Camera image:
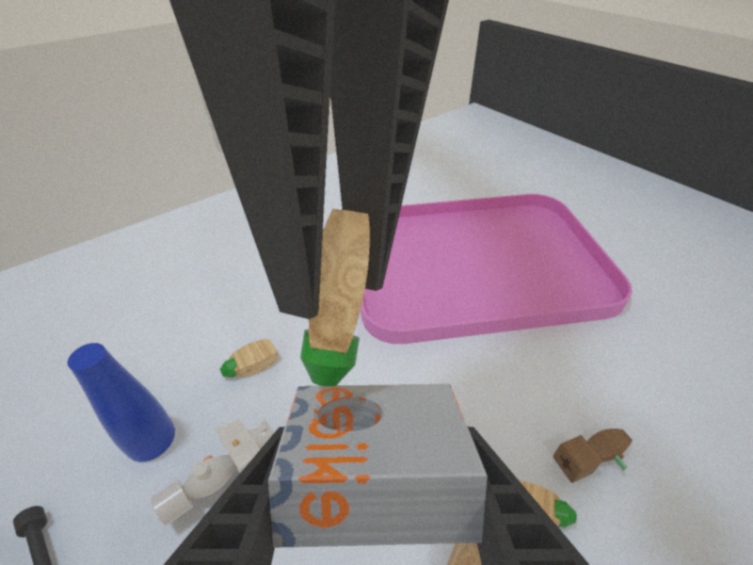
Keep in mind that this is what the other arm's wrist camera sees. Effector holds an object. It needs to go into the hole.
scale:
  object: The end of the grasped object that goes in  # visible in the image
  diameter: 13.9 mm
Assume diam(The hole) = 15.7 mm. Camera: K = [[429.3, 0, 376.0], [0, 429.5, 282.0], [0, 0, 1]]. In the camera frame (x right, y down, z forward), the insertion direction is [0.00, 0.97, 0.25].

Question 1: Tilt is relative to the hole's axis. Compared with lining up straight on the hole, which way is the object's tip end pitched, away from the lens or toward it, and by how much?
Toward the lens, 15°

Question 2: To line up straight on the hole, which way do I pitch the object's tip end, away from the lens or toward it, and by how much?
Away from the lens, 15°

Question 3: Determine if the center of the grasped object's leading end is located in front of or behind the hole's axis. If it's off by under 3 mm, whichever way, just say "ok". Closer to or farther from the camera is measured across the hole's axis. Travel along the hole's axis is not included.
behind

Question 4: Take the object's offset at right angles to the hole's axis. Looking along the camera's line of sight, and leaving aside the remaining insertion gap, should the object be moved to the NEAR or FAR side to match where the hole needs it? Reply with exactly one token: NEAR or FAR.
NEAR

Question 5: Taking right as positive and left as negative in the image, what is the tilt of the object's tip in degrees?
-11°

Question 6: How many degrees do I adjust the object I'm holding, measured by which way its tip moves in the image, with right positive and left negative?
11°

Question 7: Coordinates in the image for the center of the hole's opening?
x=349, y=410

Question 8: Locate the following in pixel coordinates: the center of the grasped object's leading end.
x=324, y=383

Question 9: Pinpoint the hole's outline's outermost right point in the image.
x=382, y=408

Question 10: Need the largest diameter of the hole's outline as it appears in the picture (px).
65 px

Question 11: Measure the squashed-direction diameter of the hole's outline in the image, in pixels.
35 px

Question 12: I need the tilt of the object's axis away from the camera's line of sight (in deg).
77°

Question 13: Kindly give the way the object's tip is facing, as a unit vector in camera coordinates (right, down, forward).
[-0.15, 0.99, -0.02]

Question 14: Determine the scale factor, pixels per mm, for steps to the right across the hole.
4.2

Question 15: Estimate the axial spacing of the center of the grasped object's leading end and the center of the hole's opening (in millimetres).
4.8 mm

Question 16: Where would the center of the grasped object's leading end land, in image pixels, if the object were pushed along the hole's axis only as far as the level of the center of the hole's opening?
x=325, y=400
